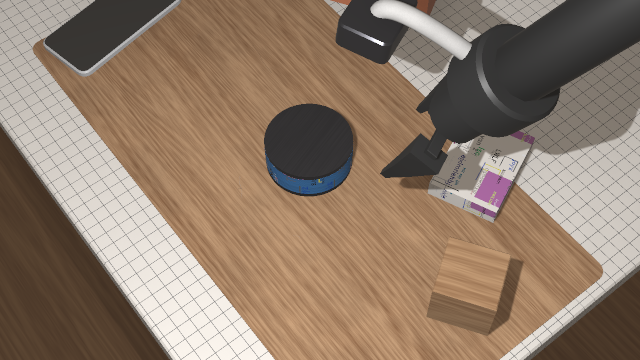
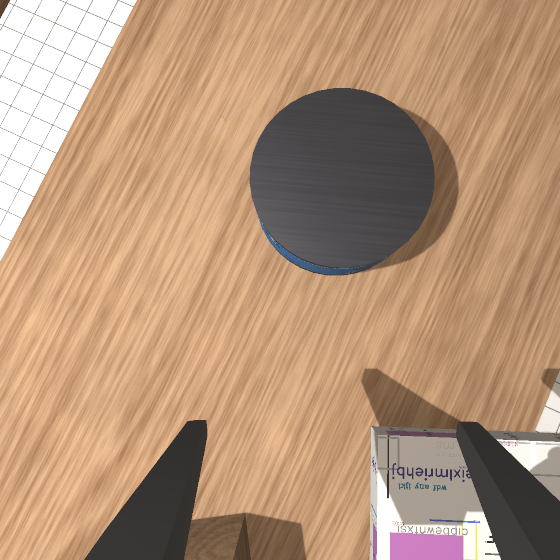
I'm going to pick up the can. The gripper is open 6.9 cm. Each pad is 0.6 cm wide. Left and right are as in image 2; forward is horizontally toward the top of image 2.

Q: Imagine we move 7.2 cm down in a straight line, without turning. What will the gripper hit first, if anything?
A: Nothing
